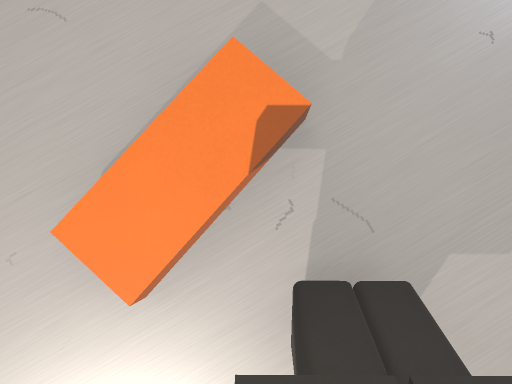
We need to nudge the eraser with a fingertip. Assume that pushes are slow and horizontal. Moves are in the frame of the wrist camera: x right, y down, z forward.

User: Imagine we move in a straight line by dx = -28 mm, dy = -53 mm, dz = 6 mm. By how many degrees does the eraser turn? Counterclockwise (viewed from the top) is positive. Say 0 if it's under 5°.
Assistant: 43

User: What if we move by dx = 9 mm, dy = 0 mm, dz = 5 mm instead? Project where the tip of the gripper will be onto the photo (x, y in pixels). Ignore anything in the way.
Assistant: (381, 306)
